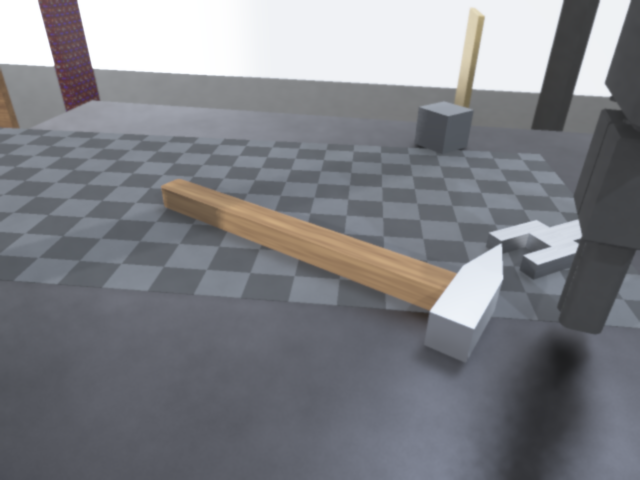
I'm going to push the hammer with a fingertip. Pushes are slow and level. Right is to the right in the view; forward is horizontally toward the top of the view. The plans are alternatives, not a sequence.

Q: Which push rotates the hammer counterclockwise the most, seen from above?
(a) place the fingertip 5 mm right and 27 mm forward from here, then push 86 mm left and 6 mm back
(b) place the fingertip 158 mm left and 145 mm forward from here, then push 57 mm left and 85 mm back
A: (b)

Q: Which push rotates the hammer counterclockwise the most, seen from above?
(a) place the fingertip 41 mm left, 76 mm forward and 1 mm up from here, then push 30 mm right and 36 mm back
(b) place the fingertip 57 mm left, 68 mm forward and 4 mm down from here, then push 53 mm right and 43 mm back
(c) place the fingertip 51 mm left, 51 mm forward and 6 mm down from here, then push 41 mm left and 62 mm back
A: (c)

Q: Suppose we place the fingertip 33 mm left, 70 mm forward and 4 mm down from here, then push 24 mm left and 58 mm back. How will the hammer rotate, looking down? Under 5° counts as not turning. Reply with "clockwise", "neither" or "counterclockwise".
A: clockwise

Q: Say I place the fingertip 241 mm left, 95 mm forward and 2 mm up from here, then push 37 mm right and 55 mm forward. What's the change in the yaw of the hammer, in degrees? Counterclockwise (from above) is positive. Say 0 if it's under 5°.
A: -13

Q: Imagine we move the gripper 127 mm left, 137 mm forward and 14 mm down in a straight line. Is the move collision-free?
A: No.

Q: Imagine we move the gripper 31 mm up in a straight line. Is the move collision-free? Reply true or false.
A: true

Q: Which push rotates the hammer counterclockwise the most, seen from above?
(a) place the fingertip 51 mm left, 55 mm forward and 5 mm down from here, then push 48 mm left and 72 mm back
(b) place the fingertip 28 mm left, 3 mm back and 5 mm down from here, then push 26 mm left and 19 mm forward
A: (a)
